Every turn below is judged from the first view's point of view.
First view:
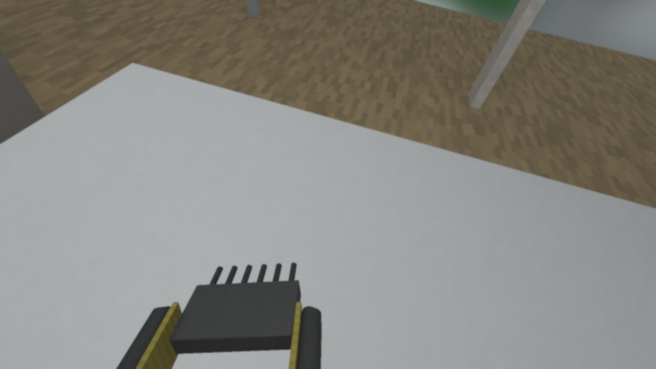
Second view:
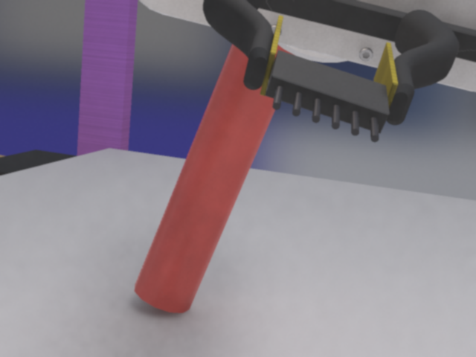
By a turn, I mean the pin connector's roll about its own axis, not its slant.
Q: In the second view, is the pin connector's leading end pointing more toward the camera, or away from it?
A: Toward
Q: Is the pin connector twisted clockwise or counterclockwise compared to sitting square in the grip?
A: Counterclockwise
